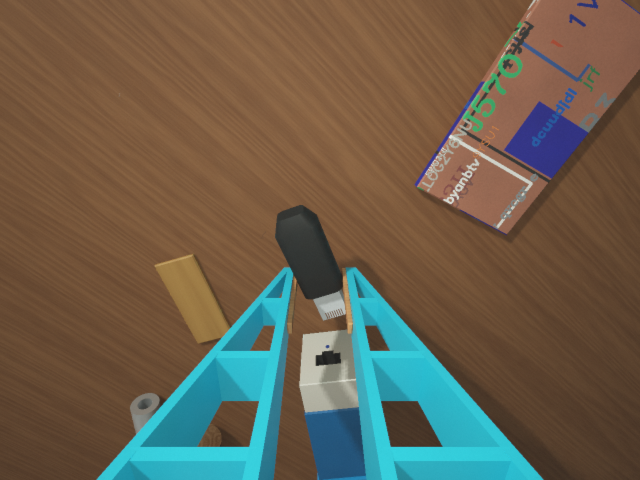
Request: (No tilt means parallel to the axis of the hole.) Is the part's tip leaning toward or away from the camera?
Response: It's leaning away from the camera.

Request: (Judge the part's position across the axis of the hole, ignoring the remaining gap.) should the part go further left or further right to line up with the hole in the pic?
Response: further left

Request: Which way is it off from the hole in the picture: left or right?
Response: Right

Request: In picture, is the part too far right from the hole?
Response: Yes

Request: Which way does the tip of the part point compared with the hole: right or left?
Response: Right

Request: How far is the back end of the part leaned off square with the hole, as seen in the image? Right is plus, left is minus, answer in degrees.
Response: -12°

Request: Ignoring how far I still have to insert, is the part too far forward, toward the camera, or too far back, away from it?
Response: It's too far forward.

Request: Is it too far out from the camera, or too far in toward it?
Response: Too far in toward the camera, 2 mm.

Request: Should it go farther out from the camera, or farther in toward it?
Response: Farther out from the camera, 2 mm.
